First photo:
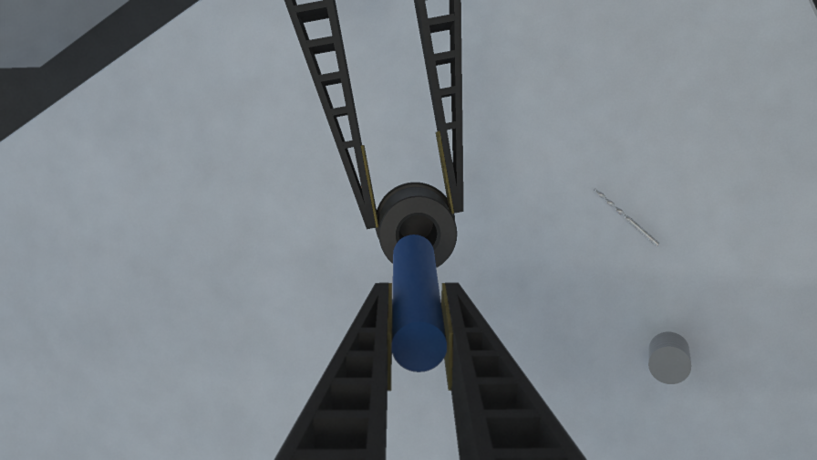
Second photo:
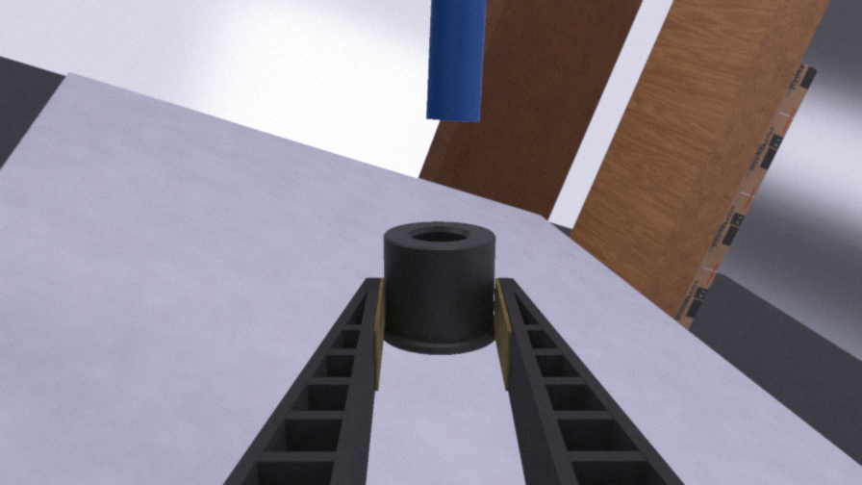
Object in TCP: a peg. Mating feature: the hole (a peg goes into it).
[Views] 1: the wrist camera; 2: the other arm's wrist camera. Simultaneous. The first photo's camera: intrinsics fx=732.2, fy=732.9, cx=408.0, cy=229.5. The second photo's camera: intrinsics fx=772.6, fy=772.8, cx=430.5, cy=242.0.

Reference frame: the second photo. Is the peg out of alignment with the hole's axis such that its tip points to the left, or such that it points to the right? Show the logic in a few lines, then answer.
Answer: Tip at (452, 120)
20 mm back along its center line: (457, 28)
If it were straight, that would be at (453, 27)
The difference has a component of 3.6 px to the right
At about 4.62 px/mm, that's 3.6 / 4.62 = 0.8 mm
Its back end leans asin(0.8 / 20) = 2° that way, so its tip points to the left
Answer: Left
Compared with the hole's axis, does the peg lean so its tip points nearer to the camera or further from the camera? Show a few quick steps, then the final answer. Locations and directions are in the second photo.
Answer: If it were straight, the peg would be seen about 84° from end-on
It's seen about 90° from end-on
Its back end leans 90 - 84 = 6° further from the camera, so its tip points nearer to the camera
Answer: Nearer
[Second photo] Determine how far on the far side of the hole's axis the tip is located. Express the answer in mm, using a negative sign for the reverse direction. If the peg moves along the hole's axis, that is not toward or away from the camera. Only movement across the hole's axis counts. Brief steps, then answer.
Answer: Tip at (452, 120), hole at (439, 233)
Gap along the axis ≈ 25.8 mm
Pushed straight in, it lands at (451, 233)
Its miss has a component of 0.1 px further from the camera
Scale that way ≈ 1.05 px/mm
Offset = 0.1 / 1.05 = 0.1 mm
Answer: 0.1
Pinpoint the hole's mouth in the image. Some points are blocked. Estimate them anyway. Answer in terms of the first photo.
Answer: (418, 234)
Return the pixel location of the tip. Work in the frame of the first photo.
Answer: (413, 254)
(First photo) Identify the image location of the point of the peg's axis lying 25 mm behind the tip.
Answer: (415, 286)
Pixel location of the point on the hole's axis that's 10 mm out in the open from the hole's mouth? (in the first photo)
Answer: (419, 241)
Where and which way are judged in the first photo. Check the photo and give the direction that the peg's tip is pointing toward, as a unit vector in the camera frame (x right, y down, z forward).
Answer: [-0.01, -0.30, 0.95]
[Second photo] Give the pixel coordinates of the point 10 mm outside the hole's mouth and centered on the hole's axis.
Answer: (440, 191)
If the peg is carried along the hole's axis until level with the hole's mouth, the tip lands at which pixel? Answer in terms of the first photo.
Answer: (410, 236)
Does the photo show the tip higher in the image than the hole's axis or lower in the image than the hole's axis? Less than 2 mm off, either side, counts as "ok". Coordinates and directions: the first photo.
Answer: ok
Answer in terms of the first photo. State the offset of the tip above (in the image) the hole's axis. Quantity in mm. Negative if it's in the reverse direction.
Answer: -0.5
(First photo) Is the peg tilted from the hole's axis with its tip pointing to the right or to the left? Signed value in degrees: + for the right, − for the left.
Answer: 1
